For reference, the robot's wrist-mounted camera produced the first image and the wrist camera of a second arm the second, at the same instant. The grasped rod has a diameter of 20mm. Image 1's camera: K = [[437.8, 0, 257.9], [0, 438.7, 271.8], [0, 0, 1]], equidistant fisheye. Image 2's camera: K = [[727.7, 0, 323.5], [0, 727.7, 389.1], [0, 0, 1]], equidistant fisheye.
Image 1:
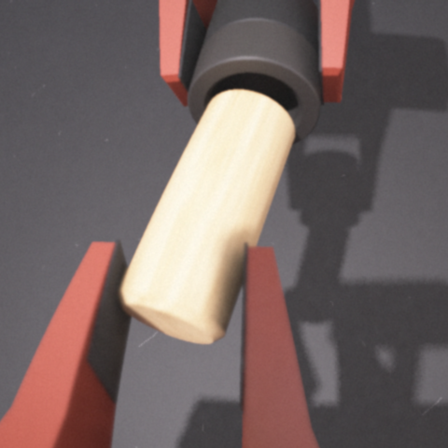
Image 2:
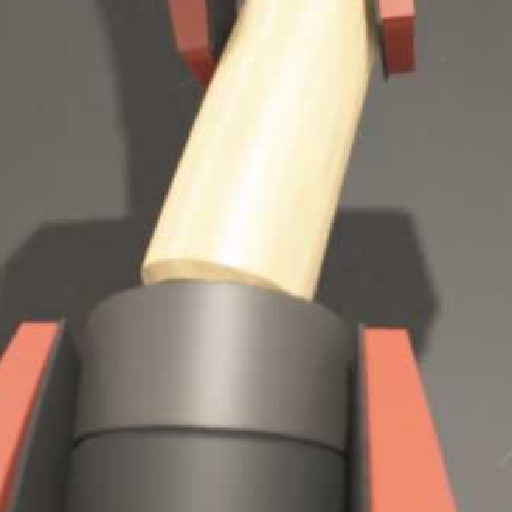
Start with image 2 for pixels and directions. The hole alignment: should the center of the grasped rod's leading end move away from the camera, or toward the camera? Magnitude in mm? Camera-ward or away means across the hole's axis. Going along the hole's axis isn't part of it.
Toward, 0.1 mm
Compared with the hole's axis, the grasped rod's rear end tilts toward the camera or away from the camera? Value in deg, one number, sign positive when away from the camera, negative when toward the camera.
-3
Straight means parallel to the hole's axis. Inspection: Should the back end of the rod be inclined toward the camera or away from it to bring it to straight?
The back end should be inclined 3° away from the camera.
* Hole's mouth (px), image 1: (253, 109)
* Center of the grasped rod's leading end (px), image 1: (252, 119)
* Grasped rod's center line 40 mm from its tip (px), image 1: (185, 279)
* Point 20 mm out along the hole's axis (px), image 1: (242, 179)
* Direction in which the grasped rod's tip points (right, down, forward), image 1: [0.29, -0.88, 0.38]
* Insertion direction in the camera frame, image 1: [0.10, -0.91, 0.41]
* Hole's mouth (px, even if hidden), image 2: (219, 335)
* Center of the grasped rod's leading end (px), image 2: (220, 311)
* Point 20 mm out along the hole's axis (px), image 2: (232, 186)
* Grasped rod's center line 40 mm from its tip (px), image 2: (301, 53)
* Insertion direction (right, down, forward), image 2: [-0.02, 0.96, -0.29]
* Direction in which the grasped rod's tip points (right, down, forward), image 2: [-0.22, 0.94, -0.27]
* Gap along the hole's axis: 3.0 mm
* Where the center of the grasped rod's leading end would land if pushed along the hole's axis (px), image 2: (218, 335)
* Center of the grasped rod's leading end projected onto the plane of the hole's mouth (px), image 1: (254, 109)
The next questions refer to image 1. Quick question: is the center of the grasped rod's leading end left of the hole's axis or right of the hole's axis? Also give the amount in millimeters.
Right, 0.2 mm
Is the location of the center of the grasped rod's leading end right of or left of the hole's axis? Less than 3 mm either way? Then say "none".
none
